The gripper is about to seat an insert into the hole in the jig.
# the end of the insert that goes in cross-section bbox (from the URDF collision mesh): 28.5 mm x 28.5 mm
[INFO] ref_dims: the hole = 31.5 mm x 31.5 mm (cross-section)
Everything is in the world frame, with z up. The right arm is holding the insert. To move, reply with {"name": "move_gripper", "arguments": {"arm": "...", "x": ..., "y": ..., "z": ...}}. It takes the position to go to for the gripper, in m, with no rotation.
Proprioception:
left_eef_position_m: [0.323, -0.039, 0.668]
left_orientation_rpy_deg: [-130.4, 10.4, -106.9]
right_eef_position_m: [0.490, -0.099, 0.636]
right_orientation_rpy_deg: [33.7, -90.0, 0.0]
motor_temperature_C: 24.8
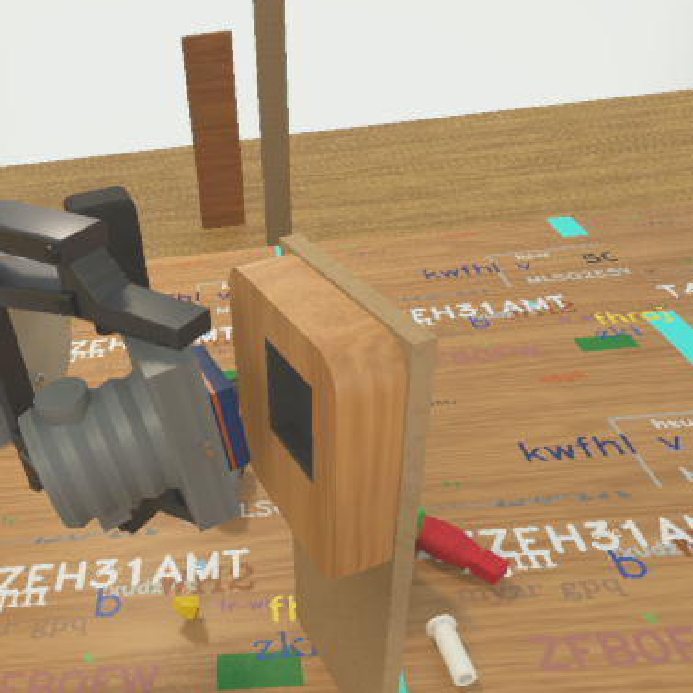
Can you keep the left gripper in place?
{"name": "move_gripper", "arguments": {"arm": "left", "x": 0.323, "y": -0.039, "z": 0.668}}
